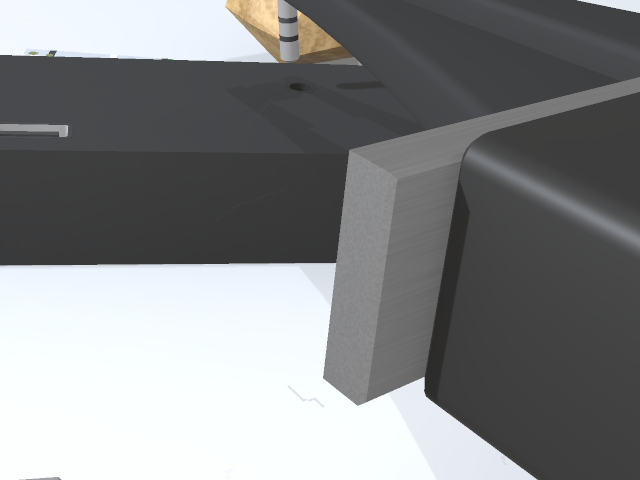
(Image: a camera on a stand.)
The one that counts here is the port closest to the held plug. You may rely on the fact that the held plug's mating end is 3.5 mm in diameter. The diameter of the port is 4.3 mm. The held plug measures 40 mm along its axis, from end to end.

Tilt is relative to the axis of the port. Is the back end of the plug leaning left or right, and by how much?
Left, 7°
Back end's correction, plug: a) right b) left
a
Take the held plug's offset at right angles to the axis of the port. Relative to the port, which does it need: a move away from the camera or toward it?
away
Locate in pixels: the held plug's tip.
(290, 60)
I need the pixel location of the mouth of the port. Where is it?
(300, 87)
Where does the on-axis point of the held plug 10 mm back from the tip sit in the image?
(287, 8)
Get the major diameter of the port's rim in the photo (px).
23 px
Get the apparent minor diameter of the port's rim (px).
8 px
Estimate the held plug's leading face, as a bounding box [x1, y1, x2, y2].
[283, 57, 296, 62]
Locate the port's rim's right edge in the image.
(311, 88)
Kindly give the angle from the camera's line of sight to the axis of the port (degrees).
70°
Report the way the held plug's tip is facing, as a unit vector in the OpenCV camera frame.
[0.03, 0.86, 0.51]
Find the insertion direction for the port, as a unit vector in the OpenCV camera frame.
[-0.09, 0.88, 0.47]
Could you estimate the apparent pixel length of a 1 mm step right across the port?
5.3
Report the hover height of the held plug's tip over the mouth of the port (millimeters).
6 mm
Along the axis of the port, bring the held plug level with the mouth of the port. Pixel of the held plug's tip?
(287, 89)
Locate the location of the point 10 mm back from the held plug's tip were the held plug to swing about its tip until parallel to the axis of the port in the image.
(294, 7)
